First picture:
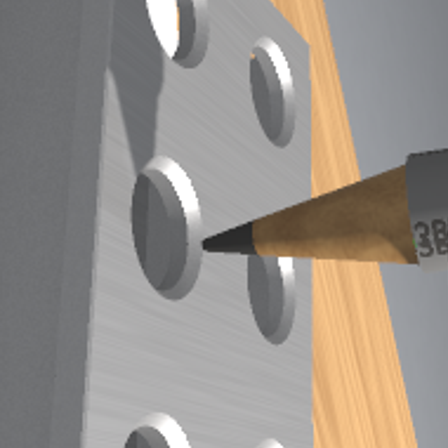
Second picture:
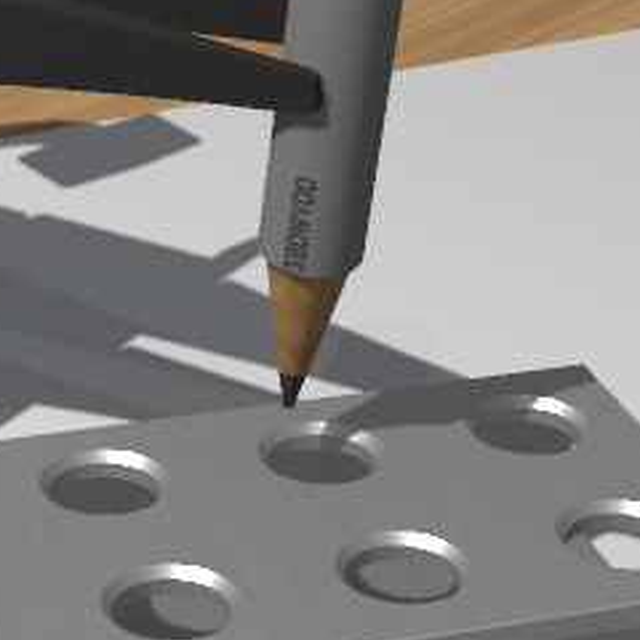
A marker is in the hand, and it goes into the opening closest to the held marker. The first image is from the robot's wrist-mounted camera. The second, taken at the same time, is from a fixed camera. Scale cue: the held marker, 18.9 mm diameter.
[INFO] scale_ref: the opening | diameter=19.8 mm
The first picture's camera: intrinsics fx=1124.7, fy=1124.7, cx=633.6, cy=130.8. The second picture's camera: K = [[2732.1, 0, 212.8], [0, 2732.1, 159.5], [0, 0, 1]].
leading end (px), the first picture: x=203, y=245
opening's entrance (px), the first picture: x=169, y=227
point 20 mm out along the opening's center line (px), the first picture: x=289, y=210
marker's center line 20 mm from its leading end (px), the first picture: x=333, y=226
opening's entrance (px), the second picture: x=321, y=452
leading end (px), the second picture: x=288, y=405
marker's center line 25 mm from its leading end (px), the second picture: x=304, y=288
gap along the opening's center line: 8.0 mm
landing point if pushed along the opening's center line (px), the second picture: x=286, y=444
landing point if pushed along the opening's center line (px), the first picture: x=154, y=252
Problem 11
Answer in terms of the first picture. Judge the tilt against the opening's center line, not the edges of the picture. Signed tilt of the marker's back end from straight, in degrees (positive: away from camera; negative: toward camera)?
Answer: +7°
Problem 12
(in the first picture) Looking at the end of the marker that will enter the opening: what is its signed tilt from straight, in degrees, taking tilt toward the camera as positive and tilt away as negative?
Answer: 7°
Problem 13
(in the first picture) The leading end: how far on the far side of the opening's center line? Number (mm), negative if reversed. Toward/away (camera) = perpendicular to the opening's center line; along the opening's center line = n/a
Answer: -5.9
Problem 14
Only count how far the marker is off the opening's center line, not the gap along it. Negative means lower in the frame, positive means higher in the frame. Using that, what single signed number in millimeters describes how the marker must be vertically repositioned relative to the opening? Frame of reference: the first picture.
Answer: +3.5 mm
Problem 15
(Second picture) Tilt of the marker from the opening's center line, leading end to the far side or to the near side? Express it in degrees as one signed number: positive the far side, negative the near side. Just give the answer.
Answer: 5
